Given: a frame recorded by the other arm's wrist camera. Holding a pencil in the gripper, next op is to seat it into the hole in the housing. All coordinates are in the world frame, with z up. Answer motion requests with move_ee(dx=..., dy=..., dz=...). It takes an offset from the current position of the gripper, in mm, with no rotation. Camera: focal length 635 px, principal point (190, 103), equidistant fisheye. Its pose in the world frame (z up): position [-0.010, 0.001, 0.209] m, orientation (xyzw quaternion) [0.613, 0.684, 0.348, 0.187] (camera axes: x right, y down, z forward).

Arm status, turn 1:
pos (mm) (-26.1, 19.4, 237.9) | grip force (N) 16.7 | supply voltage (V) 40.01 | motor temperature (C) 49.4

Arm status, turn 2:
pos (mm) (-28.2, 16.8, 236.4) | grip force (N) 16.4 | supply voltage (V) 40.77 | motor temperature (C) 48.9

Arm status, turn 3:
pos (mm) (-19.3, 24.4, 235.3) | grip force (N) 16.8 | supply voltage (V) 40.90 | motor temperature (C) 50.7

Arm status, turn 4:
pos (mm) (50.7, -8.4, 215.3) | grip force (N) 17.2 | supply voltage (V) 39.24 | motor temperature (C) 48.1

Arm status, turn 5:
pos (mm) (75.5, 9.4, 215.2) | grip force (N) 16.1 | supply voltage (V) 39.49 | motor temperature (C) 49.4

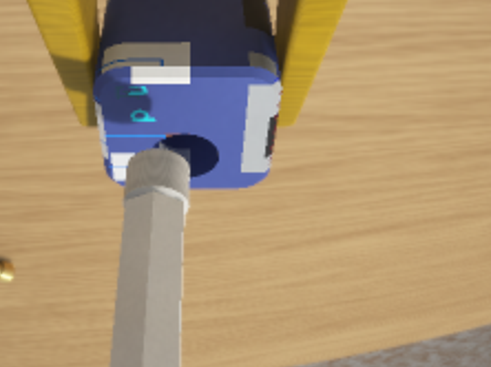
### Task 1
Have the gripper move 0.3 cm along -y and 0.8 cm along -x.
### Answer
move_ee(dx=-8.0, dy=-3.0, dz=0.0)
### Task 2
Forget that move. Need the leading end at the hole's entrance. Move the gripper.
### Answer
move_ee(dx=10.9, dy=8.4, dz=-10.8)
